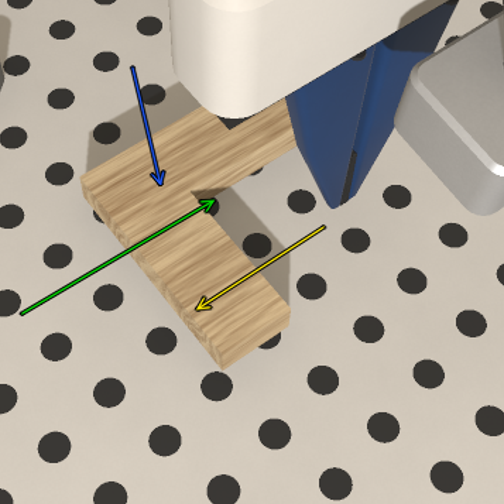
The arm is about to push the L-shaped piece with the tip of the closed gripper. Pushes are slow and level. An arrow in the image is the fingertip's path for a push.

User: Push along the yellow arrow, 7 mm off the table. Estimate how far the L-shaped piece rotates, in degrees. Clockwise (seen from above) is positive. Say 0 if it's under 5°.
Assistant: 28
